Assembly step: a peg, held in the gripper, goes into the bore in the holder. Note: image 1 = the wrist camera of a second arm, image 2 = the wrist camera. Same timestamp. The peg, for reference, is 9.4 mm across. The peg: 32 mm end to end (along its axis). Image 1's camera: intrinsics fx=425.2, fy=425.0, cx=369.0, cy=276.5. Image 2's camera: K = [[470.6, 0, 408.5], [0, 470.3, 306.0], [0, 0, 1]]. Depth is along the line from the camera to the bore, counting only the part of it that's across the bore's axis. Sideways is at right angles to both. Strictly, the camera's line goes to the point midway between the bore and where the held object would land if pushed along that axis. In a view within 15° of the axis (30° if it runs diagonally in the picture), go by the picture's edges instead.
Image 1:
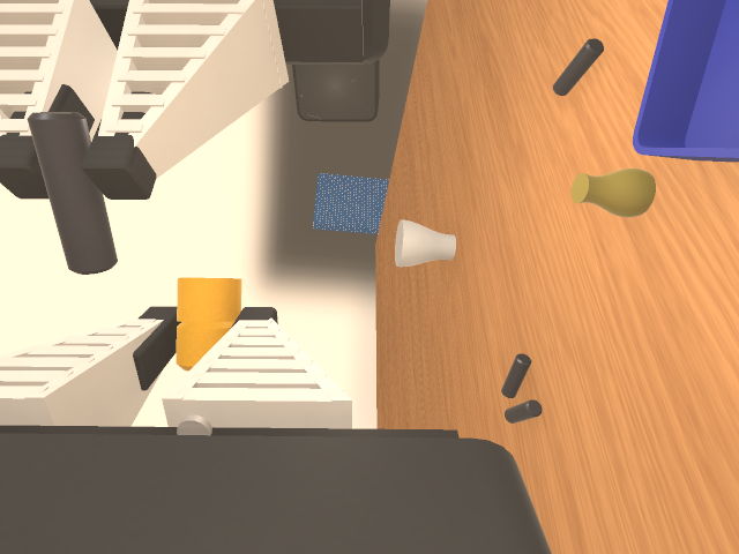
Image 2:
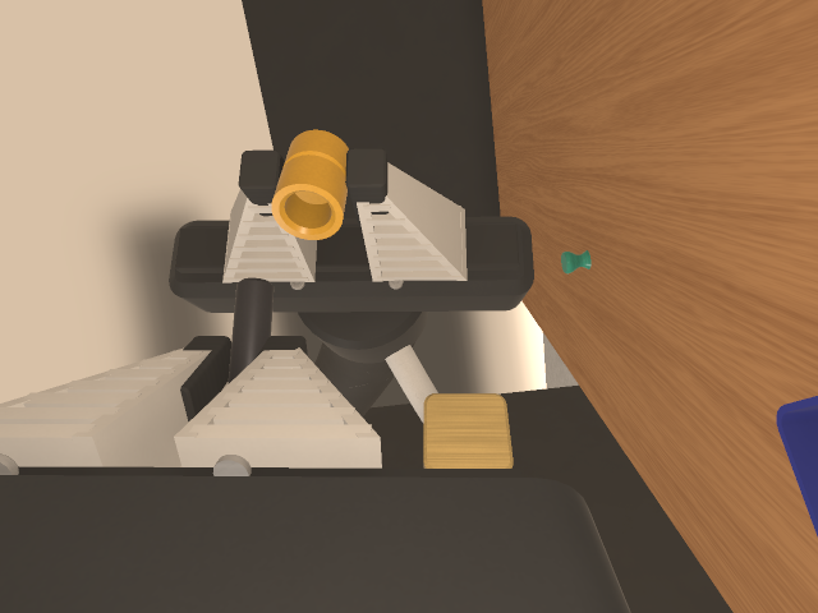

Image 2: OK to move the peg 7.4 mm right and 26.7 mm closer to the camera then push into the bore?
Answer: Not yet. Tilt the peg's back end 11° left and 22° closer to the camera, pivoting on its leading end. Then make that move, and slide it straight in.
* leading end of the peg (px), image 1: [94, 268]
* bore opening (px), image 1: [210, 278]
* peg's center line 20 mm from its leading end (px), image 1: [72, 177]
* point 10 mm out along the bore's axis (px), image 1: [211, 241]
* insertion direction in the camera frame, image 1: [-0.01, 1.00, -0.03]
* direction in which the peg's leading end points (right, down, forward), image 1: [-0.02, 0.92, 0.39]
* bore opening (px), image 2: [307, 213]
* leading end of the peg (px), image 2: [255, 282]
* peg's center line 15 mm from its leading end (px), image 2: [251, 338]
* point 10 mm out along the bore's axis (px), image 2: [300, 243]
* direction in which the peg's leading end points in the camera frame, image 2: [-0.02, -0.96, 0.27]
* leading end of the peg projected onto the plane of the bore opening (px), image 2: [257, 277]
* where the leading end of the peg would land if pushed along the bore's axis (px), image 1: [94, 275]

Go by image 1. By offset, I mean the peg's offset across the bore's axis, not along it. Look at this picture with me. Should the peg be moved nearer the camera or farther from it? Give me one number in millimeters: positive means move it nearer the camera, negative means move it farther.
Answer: -11.0 mm

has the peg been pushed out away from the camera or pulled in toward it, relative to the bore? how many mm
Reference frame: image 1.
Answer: pulled in toward the camera, 11.0 mm
